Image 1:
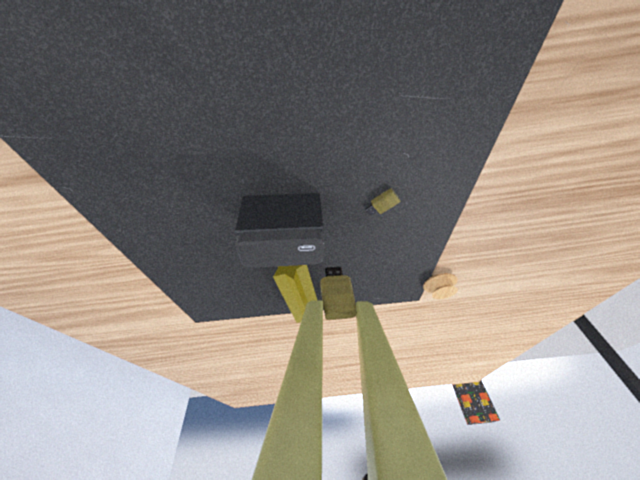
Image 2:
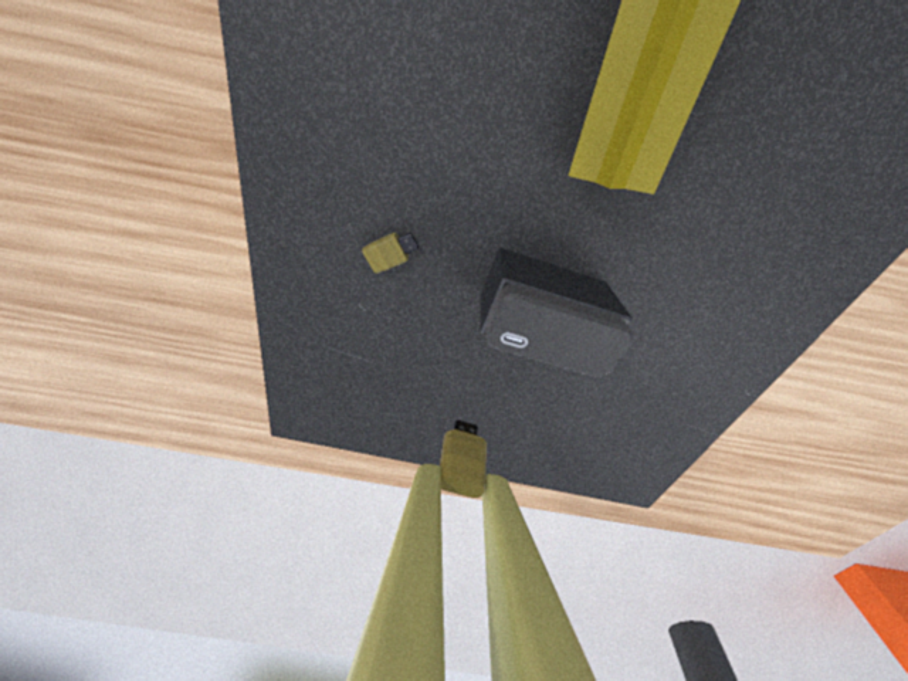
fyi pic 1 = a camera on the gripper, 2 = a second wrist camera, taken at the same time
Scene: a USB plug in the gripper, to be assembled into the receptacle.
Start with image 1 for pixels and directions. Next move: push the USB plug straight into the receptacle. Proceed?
No. Move the USB plug 13.4 mm left and 18.9 mm away from the camera. Then guide it straight in.

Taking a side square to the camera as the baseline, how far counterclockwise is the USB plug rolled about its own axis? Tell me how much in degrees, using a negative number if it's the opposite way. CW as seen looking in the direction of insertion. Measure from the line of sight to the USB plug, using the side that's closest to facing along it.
-9
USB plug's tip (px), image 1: (333, 268)
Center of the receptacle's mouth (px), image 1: (306, 248)
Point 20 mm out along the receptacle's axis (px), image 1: (307, 274)
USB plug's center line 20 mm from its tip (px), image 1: (339, 305)
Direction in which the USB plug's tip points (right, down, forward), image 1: [-0.10, -0.73, 0.67]
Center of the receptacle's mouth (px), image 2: (514, 340)
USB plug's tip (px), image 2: (466, 424)
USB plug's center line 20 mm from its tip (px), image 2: (462, 474)
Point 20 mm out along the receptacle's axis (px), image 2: (519, 372)
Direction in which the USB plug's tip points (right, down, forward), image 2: [0.09, -0.55, 0.83]
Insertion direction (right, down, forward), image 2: [0.06, -0.56, 0.83]
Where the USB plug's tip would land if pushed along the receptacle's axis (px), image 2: (468, 369)
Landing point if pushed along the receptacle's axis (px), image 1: (327, 224)

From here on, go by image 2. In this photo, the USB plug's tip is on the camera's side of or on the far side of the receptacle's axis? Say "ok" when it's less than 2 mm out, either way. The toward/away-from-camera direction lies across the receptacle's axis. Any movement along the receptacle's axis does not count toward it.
Far side

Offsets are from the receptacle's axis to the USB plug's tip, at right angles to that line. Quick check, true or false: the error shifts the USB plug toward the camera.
False
